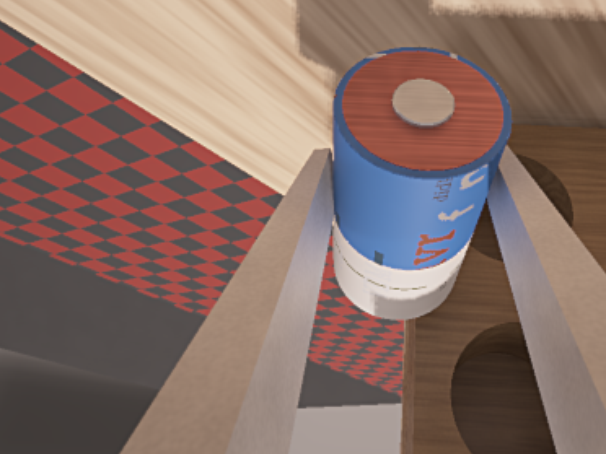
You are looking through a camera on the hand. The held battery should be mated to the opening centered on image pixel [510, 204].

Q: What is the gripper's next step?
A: Tilt the held battery's tail end 5.6° toward the camera, pivoting on its leading end. Shift the held battery 26.6 mm right and 26.6 mm away from the camera. Then slide it straight in.
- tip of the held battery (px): (395, 259)
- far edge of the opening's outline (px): (520, 154)
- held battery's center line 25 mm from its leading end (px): (404, 209)
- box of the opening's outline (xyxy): [448, 152, 573, 263]
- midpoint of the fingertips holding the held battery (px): (409, 171)
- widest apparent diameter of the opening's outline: 128 px
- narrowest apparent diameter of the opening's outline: 107 px
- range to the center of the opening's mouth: 16.7 cm
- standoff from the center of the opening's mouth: 1.7 mm
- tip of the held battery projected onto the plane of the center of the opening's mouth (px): (395, 262)
